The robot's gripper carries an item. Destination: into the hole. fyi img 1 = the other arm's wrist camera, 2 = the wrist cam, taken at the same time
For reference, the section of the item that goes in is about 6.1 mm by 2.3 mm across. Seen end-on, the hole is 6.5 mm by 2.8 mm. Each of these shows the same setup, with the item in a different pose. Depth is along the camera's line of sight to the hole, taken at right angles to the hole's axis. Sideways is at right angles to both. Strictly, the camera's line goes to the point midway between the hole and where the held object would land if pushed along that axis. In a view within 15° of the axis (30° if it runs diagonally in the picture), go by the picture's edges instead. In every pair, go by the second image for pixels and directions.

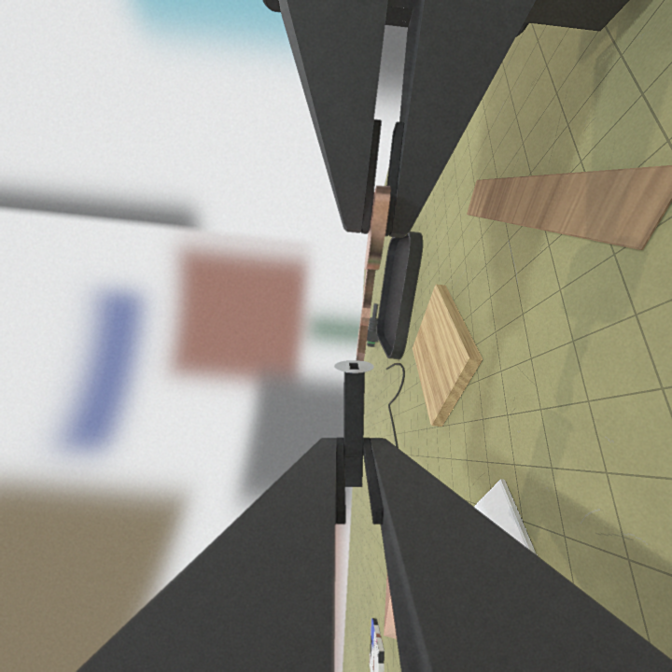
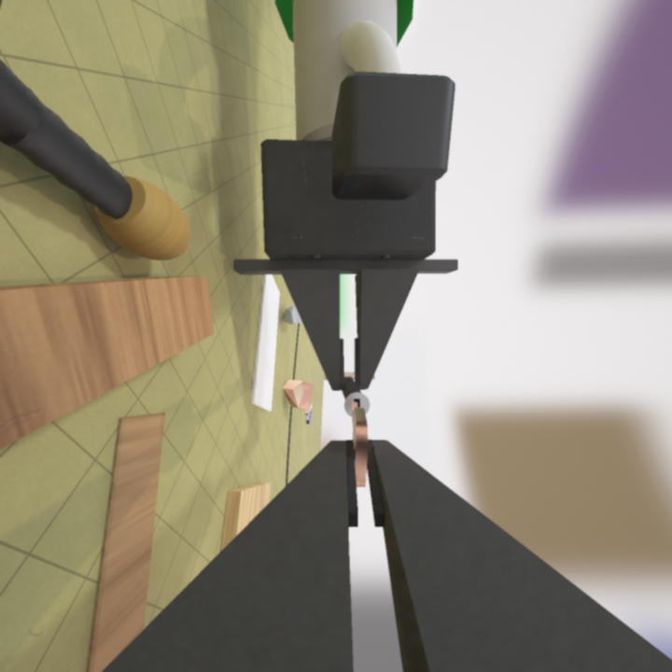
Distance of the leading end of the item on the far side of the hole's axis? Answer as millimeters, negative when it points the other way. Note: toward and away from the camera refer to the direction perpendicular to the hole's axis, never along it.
-1

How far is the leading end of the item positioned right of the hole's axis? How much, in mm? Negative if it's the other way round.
-1

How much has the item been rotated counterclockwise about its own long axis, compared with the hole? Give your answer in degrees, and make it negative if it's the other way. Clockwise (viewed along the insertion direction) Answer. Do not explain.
-2.8

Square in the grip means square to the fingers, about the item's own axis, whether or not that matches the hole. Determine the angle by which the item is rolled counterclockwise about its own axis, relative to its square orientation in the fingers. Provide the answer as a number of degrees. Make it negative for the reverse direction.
-2.8

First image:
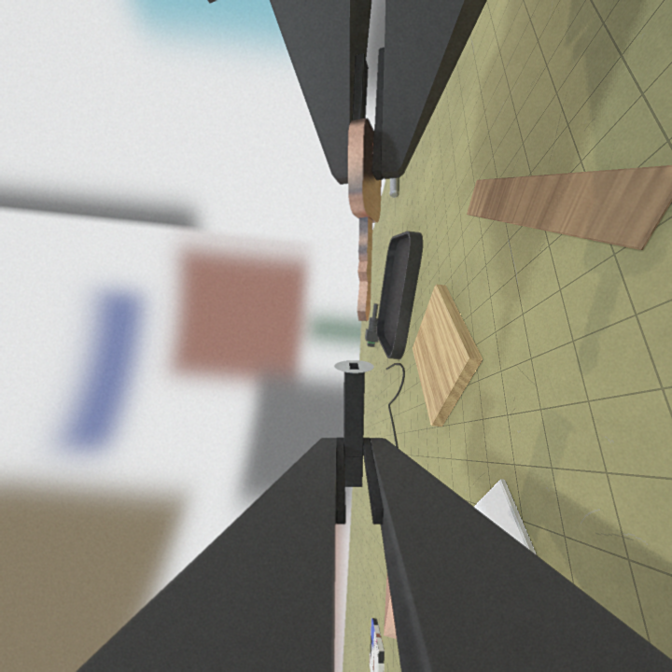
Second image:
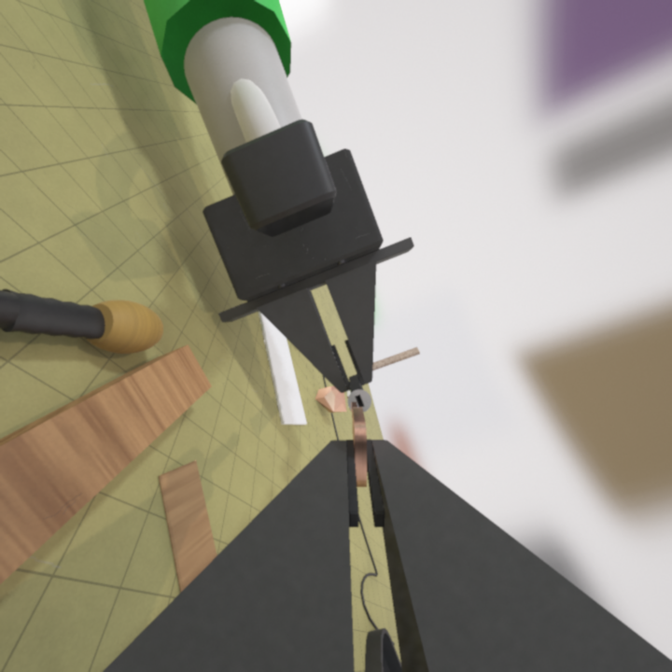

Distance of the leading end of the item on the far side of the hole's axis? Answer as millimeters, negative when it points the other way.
-3

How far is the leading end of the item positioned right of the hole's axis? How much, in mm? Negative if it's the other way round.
-3

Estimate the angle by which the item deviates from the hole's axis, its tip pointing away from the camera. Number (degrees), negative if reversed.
-0.3

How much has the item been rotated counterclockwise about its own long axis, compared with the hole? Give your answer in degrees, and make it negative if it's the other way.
-20.2

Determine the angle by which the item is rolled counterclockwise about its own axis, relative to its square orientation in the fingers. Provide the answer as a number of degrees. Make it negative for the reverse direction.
0.0

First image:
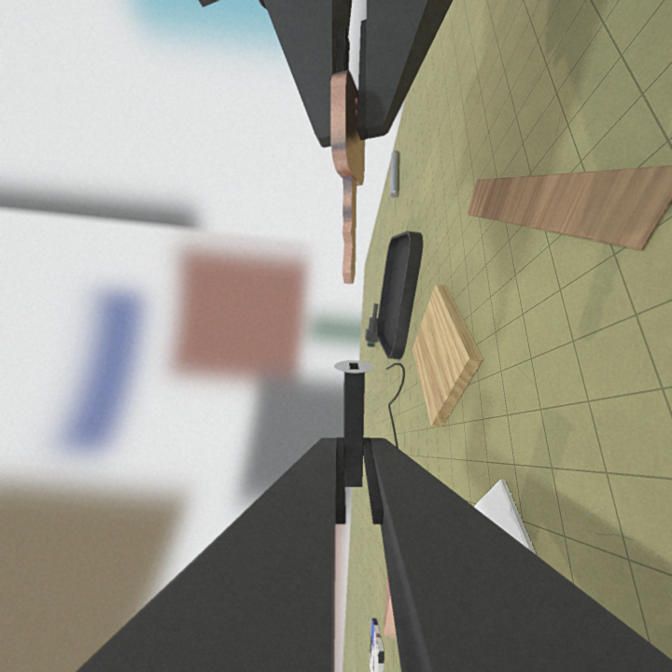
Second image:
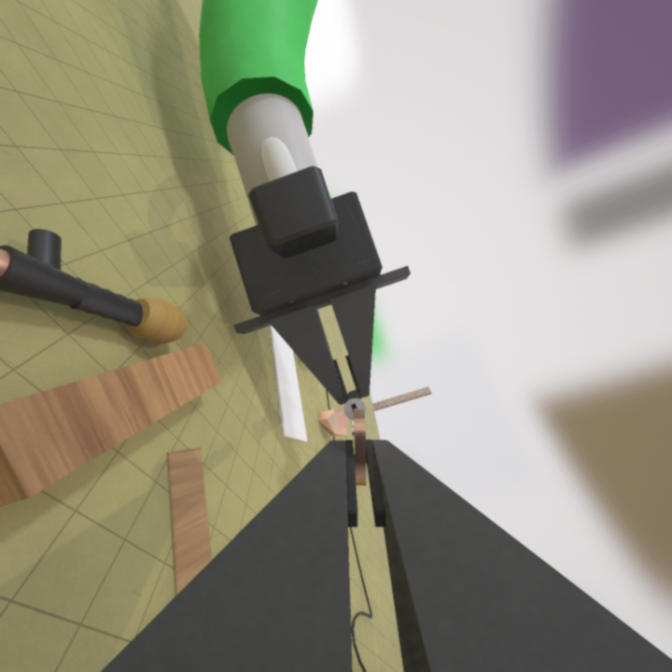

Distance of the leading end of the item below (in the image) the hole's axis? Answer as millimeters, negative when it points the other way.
-2

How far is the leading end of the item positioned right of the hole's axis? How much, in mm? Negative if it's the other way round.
1

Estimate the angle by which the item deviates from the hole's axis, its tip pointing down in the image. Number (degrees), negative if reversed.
0.0

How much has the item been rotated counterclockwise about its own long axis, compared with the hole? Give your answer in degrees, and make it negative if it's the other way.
-17.7

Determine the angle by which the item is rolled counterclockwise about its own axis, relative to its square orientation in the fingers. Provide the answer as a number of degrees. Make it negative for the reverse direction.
-0.2

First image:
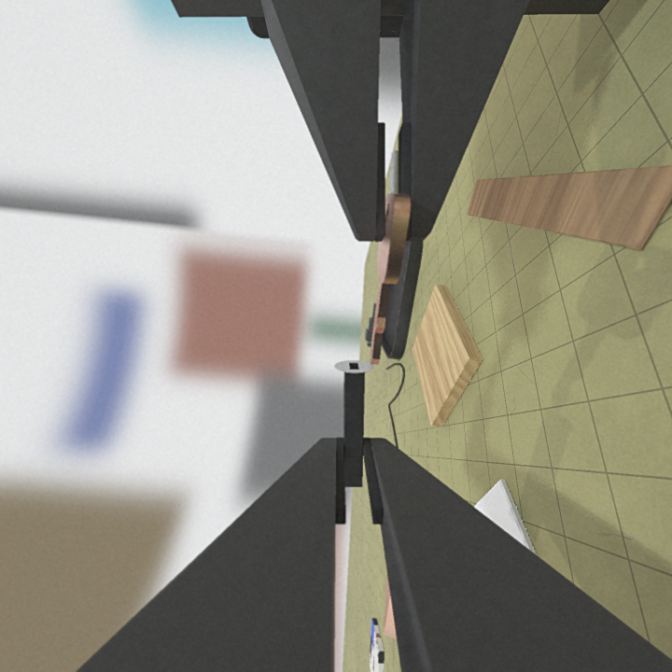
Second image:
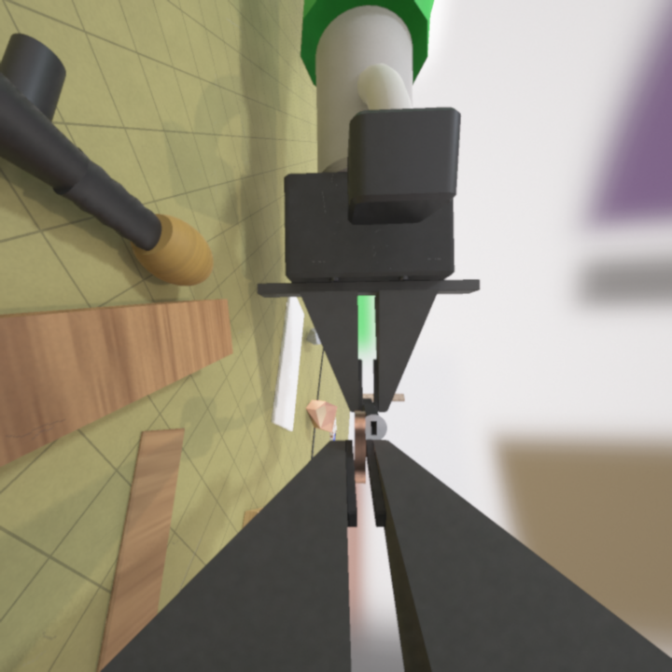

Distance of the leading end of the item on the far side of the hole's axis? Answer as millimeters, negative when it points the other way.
0

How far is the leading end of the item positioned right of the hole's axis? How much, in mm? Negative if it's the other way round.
-7

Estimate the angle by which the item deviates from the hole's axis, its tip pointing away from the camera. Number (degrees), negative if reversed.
14.1

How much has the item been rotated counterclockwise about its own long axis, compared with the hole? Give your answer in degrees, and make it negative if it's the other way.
-1.1

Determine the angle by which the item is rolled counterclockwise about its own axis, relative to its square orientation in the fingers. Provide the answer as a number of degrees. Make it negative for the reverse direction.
-1.5

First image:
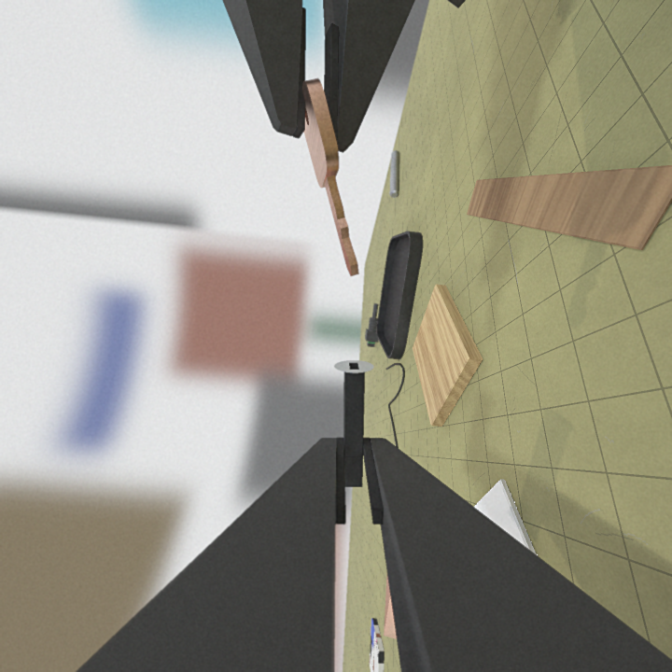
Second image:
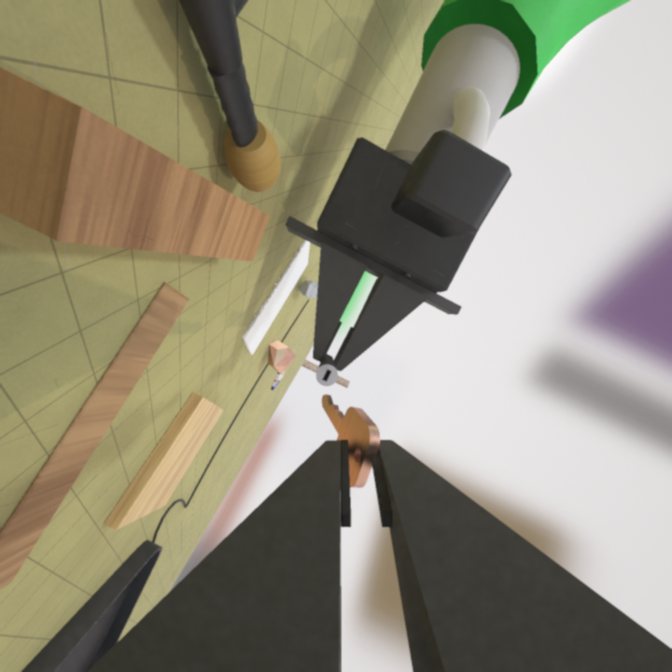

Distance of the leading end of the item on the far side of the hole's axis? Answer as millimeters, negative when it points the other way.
3

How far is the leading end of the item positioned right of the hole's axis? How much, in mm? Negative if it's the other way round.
-2

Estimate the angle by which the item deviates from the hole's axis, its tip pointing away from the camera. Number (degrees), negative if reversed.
-6.7

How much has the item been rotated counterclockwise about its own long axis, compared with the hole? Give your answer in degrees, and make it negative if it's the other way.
9.5

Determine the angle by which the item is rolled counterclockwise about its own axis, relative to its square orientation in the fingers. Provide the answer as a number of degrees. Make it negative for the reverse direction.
-19.2
